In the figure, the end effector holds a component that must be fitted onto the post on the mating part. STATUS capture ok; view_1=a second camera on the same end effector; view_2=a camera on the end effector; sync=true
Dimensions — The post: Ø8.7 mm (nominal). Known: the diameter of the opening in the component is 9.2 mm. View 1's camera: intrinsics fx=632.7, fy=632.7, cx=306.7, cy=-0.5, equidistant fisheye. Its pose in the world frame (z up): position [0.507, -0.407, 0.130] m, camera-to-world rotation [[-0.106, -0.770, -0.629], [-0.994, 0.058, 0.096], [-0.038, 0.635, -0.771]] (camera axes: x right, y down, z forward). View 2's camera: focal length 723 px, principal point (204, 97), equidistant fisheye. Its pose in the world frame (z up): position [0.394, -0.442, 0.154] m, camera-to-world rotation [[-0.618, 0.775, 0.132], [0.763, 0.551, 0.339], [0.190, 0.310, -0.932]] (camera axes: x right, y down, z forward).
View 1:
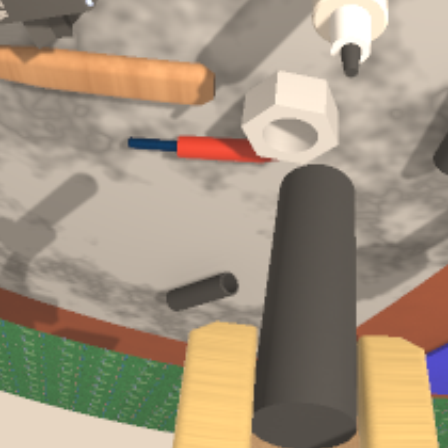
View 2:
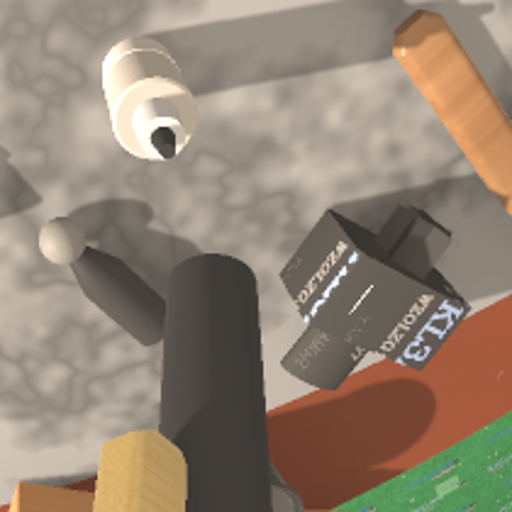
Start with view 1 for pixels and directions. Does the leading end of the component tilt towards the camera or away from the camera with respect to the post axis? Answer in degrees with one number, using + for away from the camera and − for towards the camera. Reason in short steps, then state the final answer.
If it were straight, the component would be seen about 57° from end-on
It's seen about 41° from end-on
Its back end leans 57 - 41 = 16° towards the camera, so its leading end points away from the camera
=> 16

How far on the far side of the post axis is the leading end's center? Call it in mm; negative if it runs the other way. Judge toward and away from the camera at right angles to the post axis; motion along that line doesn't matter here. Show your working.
View 1: leading end at (317, 192), post at (351, 72)
View 2: leading end at (212, 284), post at (168, 151)
Let g be the gap along the axis, d the offset away from view 1's camera, and s the offset to the right in view 1
s ≈ -5.6 mm
In view 1 it looks 18.5 mm out along the axis: 0.72 g + 0.69 d + 0.02 s = 18.5
In view 2 it looks -0.9 mm across the axis (right is positive): 0.88 d - 0.48 s = -0.9
Solving: g = 29.8 mm, d = -4.1 mm
=> -4.1

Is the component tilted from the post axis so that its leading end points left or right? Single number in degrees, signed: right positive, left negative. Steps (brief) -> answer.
Leading end at (317, 192)
30 mm back along its center line: (307, 350)
If it were straight, that would be at (310, 378)
The difference has a component of 1.5 px left
At about 8.11 px/mm, that's 1.5 / 8.11 = 0.2 mm
Its back end leans asin(0.2 / 30) = 0° that way
=> 0
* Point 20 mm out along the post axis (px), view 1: (352, 157)
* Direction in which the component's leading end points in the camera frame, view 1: [0.05, -0.39, 0.92]
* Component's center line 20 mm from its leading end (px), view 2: (212, 410)
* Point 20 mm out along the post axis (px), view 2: (188, 206)
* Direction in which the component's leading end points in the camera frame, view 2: [0.00, -0.51, 0.86]
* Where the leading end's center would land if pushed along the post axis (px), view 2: (176, 188)
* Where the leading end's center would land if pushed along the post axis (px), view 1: (321, 57)

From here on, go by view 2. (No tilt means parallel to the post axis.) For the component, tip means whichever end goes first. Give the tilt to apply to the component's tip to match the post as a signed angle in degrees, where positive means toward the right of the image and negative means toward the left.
-14°

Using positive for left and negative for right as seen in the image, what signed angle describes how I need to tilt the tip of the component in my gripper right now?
14°

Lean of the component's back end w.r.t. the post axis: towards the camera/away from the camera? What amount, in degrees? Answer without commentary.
8° away

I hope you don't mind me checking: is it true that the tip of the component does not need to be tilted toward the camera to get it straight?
Yes
